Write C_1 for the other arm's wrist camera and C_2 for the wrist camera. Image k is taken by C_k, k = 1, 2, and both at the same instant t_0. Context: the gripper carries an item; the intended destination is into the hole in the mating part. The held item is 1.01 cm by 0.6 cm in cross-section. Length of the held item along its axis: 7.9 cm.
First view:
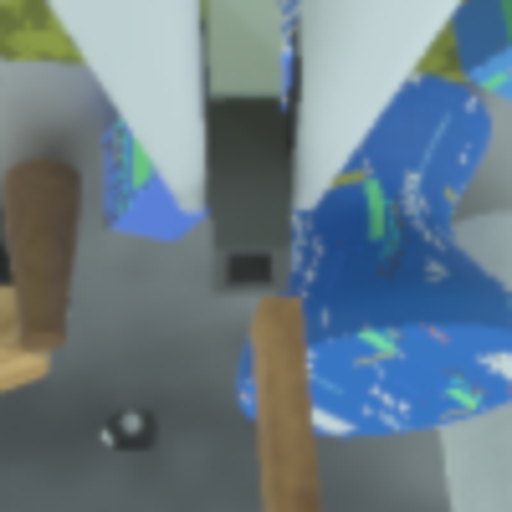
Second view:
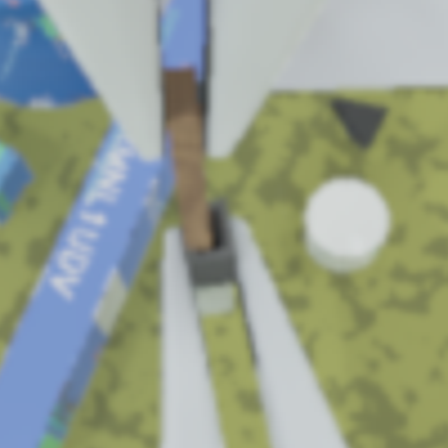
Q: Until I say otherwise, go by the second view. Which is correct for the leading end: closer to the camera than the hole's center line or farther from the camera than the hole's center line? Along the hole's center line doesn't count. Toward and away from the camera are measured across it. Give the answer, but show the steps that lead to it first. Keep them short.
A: The second view: leading end at [197, 229], hole at [208, 229]
The first view: leading end at [275, 310], hole at [251, 272]
Let g be the gap along the axis, d the offset away from the second view's camera, and s the offset to the right in the second view
s ≈ -2.9 mm
In the second view it looks 0.0 mm out along the axis: 0.32 g + 0.95 d + 0.02 s = 0.0
In the first view it looks 5.8 mm out along the axis: 0.9 g + 0.43 d - 0.09 s = 5.8
Solving: g = 7.3 mm, d = -2.4 mm
Answer: closer
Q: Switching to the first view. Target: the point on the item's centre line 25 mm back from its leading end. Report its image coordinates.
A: [288, 475]
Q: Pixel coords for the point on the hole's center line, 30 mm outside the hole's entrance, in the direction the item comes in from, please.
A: [258, 464]
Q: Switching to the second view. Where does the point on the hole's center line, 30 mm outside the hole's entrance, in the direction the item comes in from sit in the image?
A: [208, 187]
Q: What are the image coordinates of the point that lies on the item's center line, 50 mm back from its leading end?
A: [188, 154]
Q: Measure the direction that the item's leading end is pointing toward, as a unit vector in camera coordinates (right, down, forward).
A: [0.03, 0.32, 0.95]
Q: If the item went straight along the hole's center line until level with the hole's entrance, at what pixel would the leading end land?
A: [197, 238]
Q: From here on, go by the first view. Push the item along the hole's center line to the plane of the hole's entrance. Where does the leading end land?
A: [273, 265]
